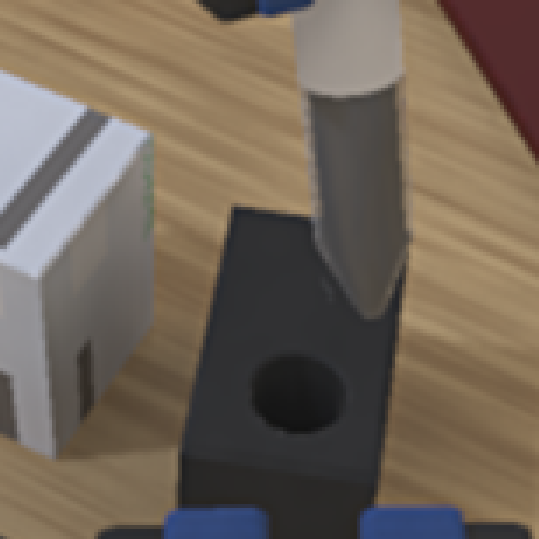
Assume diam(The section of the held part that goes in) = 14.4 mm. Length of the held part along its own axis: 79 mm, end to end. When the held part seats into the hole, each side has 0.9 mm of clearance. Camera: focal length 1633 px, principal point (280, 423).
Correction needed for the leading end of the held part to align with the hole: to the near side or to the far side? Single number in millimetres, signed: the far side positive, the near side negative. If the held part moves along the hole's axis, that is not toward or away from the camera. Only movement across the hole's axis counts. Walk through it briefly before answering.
Leading end at (371, 311), hole at (299, 392)
Gap along the axis ≈ 28.5 mm
Pushed straight in, it lands at (352, 419)
Its miss has a component of 19.6 px to the near side
Scale that way ≈ 4.87 px/mm
Offset = 19.6 / 4.87 = 4.0 mm
=> 4.0
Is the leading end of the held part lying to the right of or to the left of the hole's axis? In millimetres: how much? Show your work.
Leading end at (371, 311), hole at (299, 392)
Gap along the axis ≈ 28.5 mm
Pushed straight in, it lands at (352, 419)
Its miss has a component of 57.0 px right
Scale that way ≈ 6.02 px/mm
Offset = 57.0 / 6.02 = 9.5 mm
=> Right, 9.5 mm
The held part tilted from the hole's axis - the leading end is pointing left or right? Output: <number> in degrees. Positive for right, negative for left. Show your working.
Leading end at (371, 311)
30 mm back along its center line: (355, 130)
If it were straight, that would be at (395, 173)
The difference has a component of 45.5 px left
At about 7.24 px/mm, that's 45.5 / 7.24 = 6.3 mm
Its tail end leans asin(6.3 / 30) = 12° that way, so its leading end points right
=> 12
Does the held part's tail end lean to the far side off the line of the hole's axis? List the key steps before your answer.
If it were straight, the held part would be seen about 39° from end-on
It's seen about 58° from end-on
Its tail end leans 58 - 39 = 19° to the far side, so its leading end points to the near side
=> Yes
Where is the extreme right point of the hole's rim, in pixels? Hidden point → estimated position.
(347, 399)
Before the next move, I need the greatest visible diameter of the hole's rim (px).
97 px
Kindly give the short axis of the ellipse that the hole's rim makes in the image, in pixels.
78 px
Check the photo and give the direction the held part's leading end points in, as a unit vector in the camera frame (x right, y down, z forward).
[0.11, 0.81, 0.58]
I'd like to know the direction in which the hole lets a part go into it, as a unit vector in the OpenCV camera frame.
[-0.06, 0.57, 0.82]
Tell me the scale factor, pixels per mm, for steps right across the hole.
6.0
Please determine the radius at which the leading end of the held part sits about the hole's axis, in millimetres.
10.3 mm
